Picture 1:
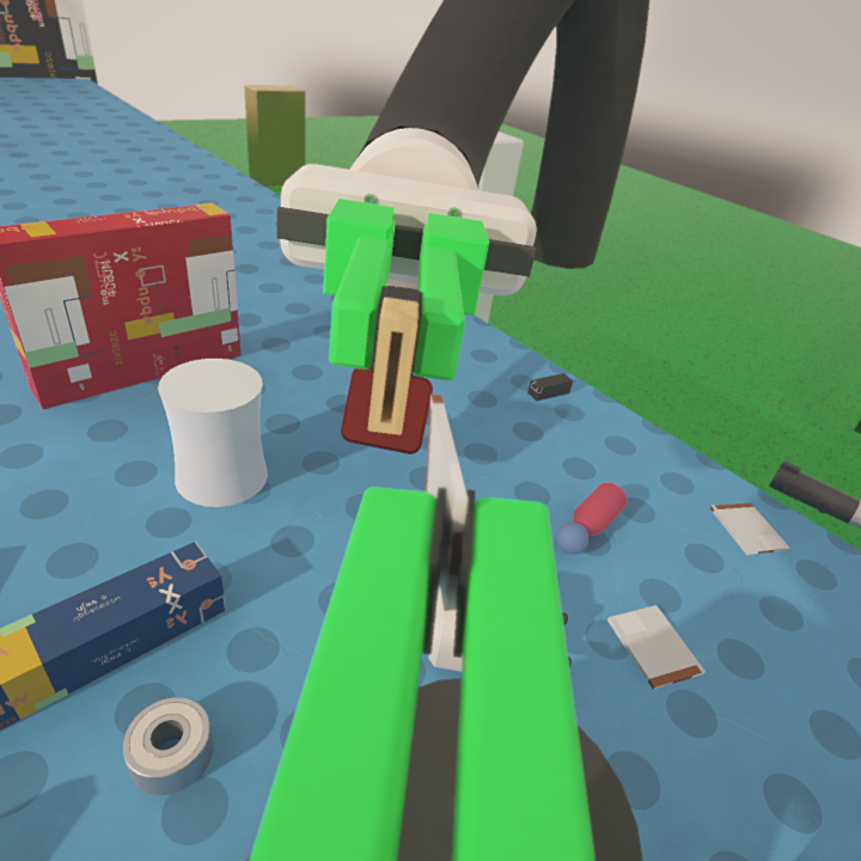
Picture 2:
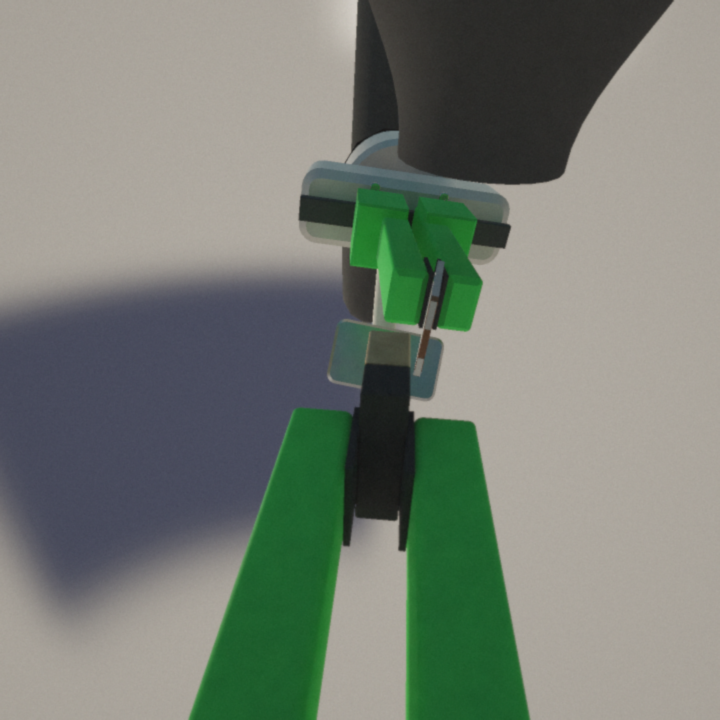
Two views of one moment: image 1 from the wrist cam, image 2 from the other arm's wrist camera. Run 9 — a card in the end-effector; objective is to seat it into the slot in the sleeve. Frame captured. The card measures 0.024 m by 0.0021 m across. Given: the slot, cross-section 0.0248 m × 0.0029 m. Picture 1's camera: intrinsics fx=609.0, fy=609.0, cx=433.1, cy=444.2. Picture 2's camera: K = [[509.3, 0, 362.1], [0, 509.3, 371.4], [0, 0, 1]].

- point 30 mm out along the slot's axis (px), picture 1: [383, 446]
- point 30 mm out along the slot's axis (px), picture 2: [389, 333]
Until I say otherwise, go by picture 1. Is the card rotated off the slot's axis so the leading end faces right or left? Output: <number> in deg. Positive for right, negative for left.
-6
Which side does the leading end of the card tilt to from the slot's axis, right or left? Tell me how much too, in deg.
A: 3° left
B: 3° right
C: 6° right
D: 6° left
D
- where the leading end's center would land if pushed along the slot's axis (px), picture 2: [428, 400]
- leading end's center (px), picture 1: [432, 446]
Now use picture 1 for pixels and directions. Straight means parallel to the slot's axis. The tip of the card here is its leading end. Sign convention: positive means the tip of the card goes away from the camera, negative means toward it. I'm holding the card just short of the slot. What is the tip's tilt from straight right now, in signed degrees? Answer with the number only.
-2
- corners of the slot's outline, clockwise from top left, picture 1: [391, 330], [403, 332], [391, 423], [380, 422]
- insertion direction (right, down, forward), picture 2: [-0.08, 0.51, -0.86]
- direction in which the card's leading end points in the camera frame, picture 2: [-0.19, 0.51, -0.84]
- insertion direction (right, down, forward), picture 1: [-0.01, -0.54, 0.84]
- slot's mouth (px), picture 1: [391, 379]
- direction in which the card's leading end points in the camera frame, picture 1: [-0.11, -0.56, 0.82]
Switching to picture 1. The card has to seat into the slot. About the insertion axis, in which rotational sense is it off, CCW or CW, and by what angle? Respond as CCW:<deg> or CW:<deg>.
CCW:6
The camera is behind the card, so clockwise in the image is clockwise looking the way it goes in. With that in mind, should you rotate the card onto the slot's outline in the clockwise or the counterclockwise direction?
Rotate it in the clockwise direction.
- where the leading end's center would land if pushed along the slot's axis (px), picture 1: [432, 380]
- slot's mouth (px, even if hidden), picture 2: [385, 392]
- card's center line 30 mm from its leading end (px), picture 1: [453, 551]
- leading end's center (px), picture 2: [425, 340]
